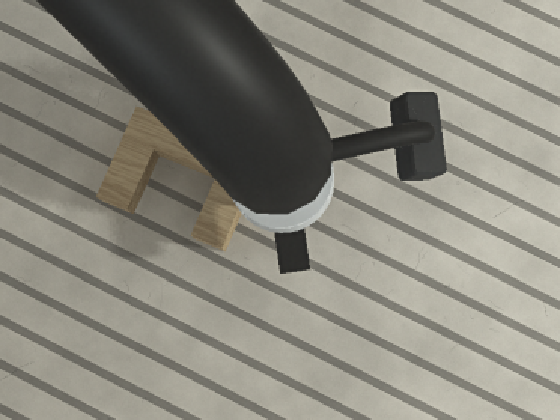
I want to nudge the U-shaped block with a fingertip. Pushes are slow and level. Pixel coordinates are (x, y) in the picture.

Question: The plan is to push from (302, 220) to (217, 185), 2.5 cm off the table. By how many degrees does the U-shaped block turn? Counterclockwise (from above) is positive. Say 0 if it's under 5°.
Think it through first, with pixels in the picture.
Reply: In the picture, it goes mostly left.
The center of mass is at (184, 171).
The push's line passes through the center of mass.
Pushing left, through the center of mass, slides it with almost no turn.
Answer: 0
